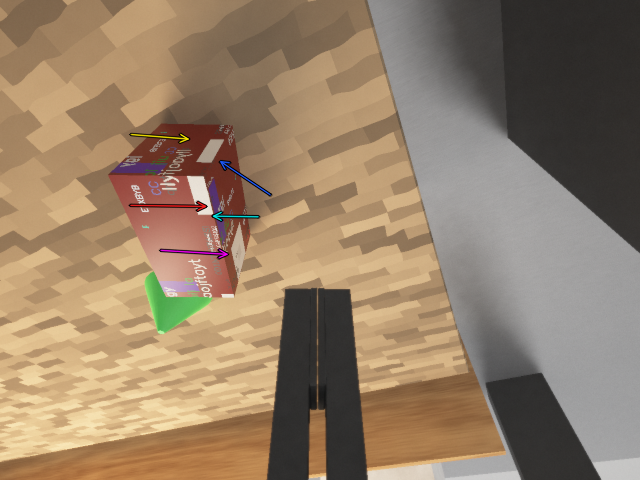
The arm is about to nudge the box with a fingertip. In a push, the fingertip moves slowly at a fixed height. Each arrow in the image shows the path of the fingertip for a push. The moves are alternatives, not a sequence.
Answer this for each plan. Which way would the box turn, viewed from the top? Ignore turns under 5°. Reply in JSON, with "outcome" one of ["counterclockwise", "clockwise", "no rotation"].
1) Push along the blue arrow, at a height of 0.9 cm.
{"outcome": "counterclockwise"}
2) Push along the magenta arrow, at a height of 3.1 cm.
{"outcome": "counterclockwise"}
